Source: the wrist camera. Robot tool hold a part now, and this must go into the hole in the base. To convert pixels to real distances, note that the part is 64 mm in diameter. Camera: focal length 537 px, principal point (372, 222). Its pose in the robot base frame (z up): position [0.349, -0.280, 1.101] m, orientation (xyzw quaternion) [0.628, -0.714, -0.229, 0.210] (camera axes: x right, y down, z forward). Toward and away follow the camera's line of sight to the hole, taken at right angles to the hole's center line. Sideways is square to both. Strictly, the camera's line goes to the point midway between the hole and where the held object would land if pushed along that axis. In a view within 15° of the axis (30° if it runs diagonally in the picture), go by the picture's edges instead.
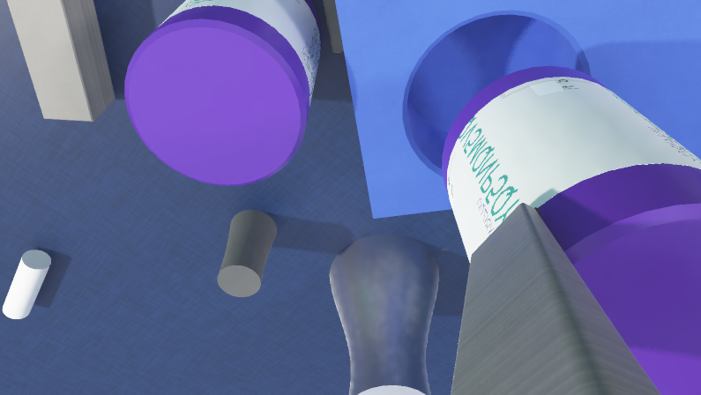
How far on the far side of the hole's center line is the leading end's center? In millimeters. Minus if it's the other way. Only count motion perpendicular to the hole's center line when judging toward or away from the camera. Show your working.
Leading end at (530, 154), hole at (495, 107)
Gap along the axis ≈ 28.6 mm
Pushed straight in, it lands at (512, 119)
Its miss has a component of 18.5 px farther from the camera
Scale that way ≈ 2.24 px/mm
Offset = 18.5 / 2.24 = 8.3 mm
So: +8.3

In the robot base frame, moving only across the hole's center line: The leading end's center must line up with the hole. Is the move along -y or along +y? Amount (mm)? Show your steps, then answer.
Move right ≈ -3.7 mm, along [0.41, -0.91, 0.00]
Move farther from the camera ≈ -8.3 mm, along [-0.91, -0.41, 0.00]
y: -3.7 × -0.91 + -8.3 × -0.41 = 6.8 mm
So: 6.8 mm +y

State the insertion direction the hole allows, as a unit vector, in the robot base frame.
[0.00, 0.00, -1.00]

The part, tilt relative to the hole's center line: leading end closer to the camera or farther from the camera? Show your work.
Leading end at (530, 154)
50 mm back along its center line: (583, 230)
If it were straight, that would be at (575, 242)
The difference has a component of 7.0 px closer to the camera
At about 2.69 px/mm, that's 7.0 / 2.69 = 2.6 mm
Its back end leans asin(2.6 / 50) = 3° that way, so its leading end points farther from the camera
So: Farther

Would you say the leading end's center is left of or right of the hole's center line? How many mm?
3.7 mm right

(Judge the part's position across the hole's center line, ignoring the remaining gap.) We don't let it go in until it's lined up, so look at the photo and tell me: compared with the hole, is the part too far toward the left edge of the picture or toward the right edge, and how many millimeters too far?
Toward the right edge, 3.7 mm

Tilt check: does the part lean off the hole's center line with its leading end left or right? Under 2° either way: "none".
Left

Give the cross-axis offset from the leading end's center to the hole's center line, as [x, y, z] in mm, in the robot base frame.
[6.0, 6.8, 0.0]

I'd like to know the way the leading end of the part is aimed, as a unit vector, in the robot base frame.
[-0.07, 0.03, -1.00]

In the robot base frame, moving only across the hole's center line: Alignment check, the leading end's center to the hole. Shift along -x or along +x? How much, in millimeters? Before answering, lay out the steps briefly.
Move right ≈ -3.7 mm, along [0.41, -0.91, 0.00]
Move farther from the camera ≈ -8.3 mm, along [-0.91, -0.41, 0.00]
x: -3.7 × 0.41 + -8.3 × -0.91 = 6.0 mm
So: 6.0 mm +x

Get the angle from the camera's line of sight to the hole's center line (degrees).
27

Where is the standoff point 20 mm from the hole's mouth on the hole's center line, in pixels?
(506, 130)

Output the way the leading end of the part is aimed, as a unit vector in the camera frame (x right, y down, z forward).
[-0.04, -0.53, 0.85]
